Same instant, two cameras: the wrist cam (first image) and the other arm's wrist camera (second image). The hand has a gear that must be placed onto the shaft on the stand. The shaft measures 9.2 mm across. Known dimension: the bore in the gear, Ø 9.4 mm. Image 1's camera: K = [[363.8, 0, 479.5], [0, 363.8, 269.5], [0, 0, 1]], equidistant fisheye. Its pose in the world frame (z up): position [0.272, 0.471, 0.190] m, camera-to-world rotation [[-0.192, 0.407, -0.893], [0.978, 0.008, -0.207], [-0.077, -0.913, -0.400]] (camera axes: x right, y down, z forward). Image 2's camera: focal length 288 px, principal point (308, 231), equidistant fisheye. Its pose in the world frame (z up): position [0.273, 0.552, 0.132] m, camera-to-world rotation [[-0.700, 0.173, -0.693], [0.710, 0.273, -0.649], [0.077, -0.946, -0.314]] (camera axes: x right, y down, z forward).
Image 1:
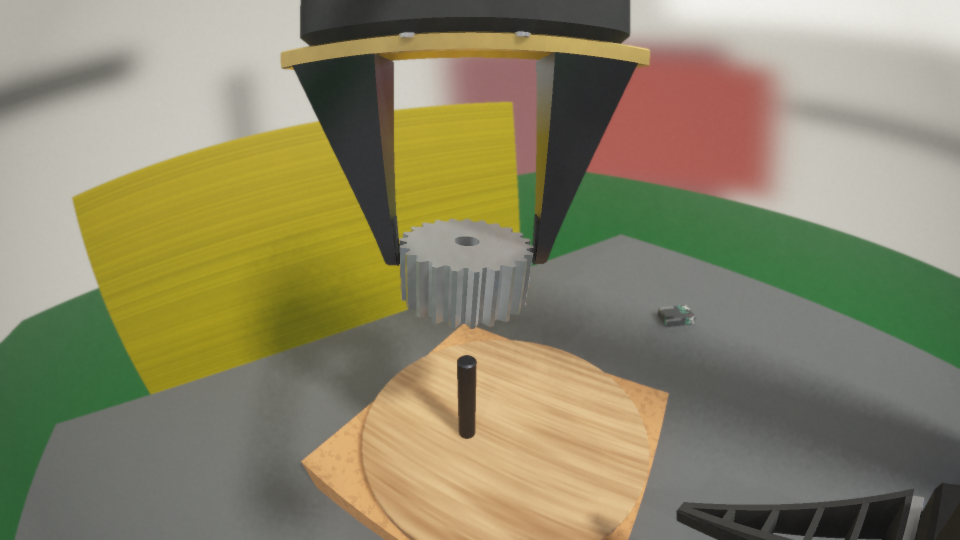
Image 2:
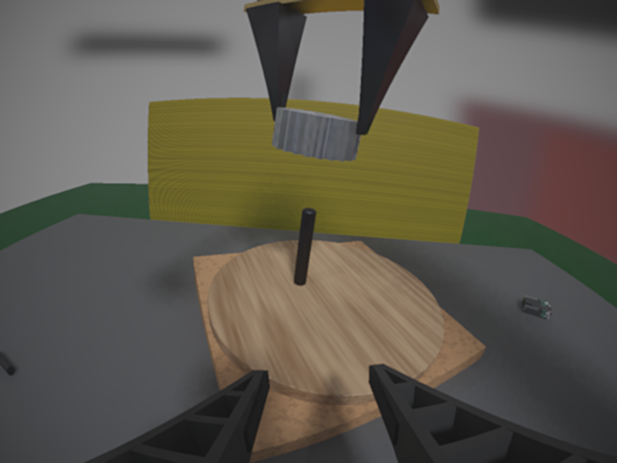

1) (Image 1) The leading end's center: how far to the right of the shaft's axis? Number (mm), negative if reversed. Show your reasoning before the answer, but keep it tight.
Leading end at (463, 291), shaft at (466, 360)
Gap along the axis ≈ 37.9 mm
Pushed straight on, it lands at (464, 363)
Its miss has a component of 2.6 px to the left
Scale that way ≈ 2.19 px/mm
Offset = 2.6 / 2.19 = 1.2 mm
Answer: -1.2
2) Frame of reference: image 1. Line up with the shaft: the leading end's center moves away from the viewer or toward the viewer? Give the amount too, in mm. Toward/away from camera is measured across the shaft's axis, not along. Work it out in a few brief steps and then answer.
Image 1: leading end at (463, 291), shaft at (466, 360)
Image 2: leading end at (314, 150), shaft at (309, 209)
Let g be the gap along the axis, d the offset away from image 1's camera, and s the offset to the right in image 1
s ≈ -1.2 mm
In image 1 it looks 27.2 mm out along the axis: 0.75 g + 0.66 d = 27.2
In image 2 it looks 35.3 mm out along the axis: 0.94 g + 0.3 d - 0.17 s = 35.3
Solving: g = 37.9 mm, d = -1.9 mm
Answer: away, 1.9 mm
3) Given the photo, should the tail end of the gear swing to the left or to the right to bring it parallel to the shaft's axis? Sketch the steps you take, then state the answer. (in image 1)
Leading end at (463, 291)
20 mm back along its center line: (466, 245)
If it were straight, that would be at (463, 245)
The difference has a component of 2.7 px to the right
At about 2.68 px/mm, that's 2.7 / 2.68 = 1.0 mm
Its tail end leans asin(1.0 / 20) = 3° that way, so its leading end points to the left
Answer: left
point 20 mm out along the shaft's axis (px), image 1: (466, 325)
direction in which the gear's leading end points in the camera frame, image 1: [-0.07, 0.89, 0.45]
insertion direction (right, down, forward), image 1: [-0.02, 0.89, 0.45]
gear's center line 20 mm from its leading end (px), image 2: (320, 116)
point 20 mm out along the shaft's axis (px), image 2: (313, 179)
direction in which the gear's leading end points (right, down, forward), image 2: [-0.17, 0.89, 0.43]
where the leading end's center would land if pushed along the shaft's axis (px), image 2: (306, 210)
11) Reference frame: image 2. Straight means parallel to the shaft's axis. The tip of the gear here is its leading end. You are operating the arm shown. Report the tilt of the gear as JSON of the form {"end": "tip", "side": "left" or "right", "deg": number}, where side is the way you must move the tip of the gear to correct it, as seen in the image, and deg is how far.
{"end": "tip", "side": "right", "deg": 3}
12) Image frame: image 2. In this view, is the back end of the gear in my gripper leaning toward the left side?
No
